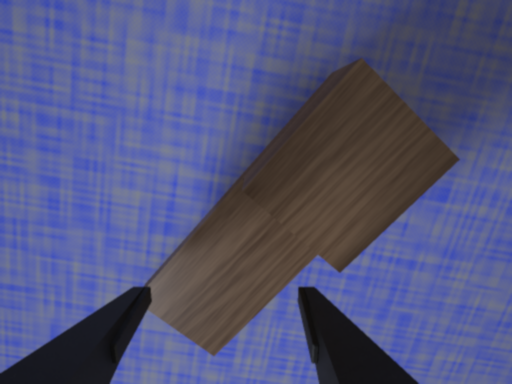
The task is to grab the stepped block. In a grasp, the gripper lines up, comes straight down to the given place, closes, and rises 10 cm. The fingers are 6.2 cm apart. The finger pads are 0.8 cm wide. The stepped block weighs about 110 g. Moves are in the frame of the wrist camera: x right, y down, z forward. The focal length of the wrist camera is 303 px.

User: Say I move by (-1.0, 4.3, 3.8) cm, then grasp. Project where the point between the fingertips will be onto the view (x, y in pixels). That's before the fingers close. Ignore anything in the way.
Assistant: (213, 347)

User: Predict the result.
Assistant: A finger catches its edge, and pushes it aside.
